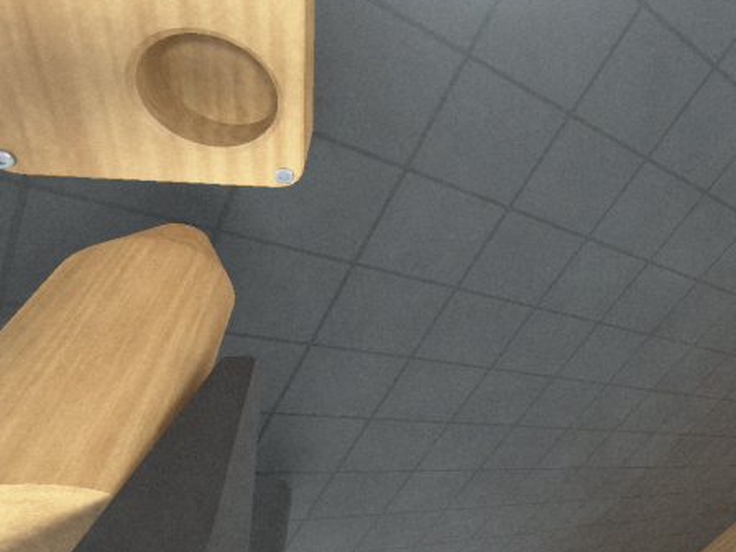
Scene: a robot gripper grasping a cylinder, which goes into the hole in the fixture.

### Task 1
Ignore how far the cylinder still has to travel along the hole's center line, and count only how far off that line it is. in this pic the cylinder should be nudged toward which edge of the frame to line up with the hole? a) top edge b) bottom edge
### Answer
a

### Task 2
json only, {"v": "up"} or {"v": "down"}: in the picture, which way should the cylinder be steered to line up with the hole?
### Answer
{"v": "up"}

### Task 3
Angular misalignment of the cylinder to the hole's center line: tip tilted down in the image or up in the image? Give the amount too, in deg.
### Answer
0°

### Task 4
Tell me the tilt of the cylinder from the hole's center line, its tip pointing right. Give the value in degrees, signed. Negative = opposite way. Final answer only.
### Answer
0
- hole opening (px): (209, 95)
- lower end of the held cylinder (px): (179, 245)
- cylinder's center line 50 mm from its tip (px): (68, 436)
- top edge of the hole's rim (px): (183, 34)
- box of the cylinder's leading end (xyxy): [146, 223, 210, 265]
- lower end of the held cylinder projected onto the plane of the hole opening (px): (218, 177)
